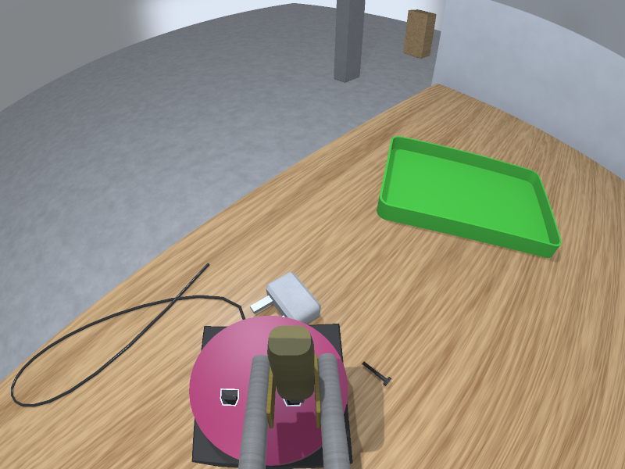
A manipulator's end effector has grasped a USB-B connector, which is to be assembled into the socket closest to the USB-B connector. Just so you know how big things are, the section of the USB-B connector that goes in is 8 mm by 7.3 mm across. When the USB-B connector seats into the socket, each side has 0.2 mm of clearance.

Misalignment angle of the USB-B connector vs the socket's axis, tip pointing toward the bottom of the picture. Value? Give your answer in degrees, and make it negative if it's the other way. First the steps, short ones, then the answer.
Tip at (297, 395)
50 mm back along its center line: (290, 344)
If it were straight, that would be at (290, 357)
The difference has a component of 12.6 px toward the top of the picture
At about 2.96 px/mm, that's 12.6 / 2.96 = 4.3 mm
Its back end leans asin(4.3 / 50) = 5° that way, so its tip points toward the bottom of the picture
Answer: 5
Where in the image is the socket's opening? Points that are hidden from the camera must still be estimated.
(293, 397)
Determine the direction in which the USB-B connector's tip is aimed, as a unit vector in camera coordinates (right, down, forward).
[0.00, 0.73, 0.68]
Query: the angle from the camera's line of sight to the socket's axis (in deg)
14°
